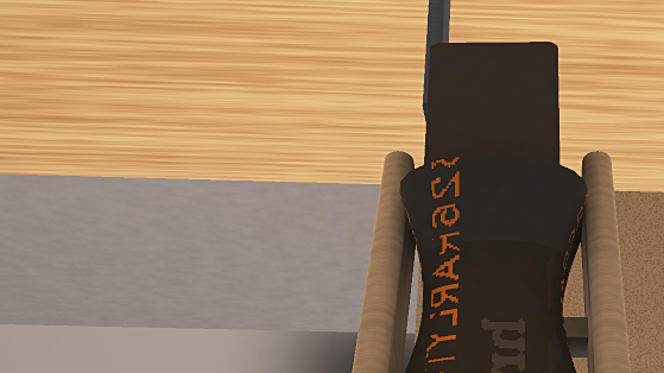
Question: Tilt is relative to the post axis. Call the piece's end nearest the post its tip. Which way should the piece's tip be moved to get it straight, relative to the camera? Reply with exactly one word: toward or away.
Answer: toward

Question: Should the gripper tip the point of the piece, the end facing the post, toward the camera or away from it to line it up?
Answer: Toward the camera

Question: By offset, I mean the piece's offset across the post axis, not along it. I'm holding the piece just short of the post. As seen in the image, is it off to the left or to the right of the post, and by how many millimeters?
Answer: To the right, 7 mm

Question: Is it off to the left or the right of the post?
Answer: right

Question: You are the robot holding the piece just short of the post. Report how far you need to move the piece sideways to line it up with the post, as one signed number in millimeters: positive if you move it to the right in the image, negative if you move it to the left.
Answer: -7 mm

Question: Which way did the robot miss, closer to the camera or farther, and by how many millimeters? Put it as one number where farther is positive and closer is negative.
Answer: -10 mm

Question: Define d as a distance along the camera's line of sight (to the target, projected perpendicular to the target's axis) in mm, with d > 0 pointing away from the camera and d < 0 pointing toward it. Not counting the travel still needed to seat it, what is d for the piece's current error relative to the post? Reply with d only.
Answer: -10
